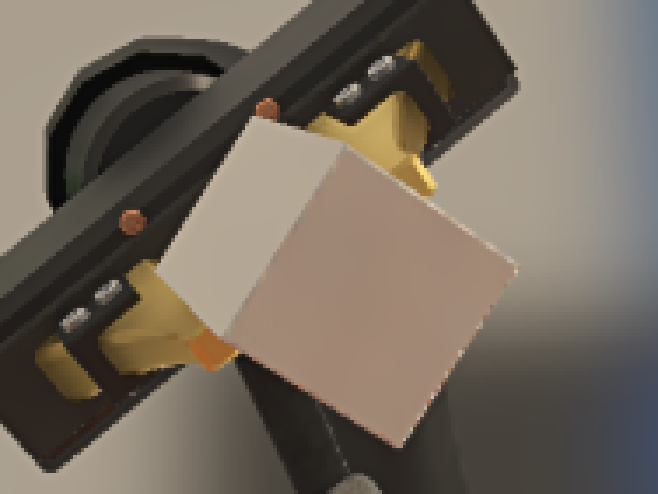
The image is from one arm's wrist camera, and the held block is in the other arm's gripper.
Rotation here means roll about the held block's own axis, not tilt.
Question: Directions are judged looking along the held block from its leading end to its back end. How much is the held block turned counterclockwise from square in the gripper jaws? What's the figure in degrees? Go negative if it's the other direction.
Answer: 19
